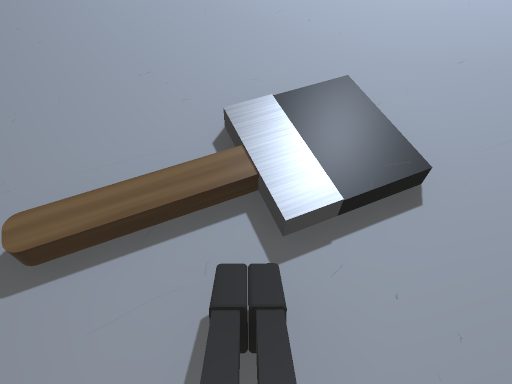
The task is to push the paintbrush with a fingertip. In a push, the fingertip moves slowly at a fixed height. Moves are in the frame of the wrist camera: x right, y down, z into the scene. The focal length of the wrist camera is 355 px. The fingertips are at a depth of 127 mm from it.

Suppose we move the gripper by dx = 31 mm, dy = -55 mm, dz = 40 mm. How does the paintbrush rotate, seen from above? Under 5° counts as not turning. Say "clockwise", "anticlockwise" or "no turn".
anticlockwise

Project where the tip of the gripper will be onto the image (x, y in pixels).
[315, 144]

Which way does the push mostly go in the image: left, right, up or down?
up

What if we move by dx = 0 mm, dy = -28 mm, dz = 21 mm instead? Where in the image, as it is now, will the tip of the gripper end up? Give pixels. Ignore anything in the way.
[247, 202]
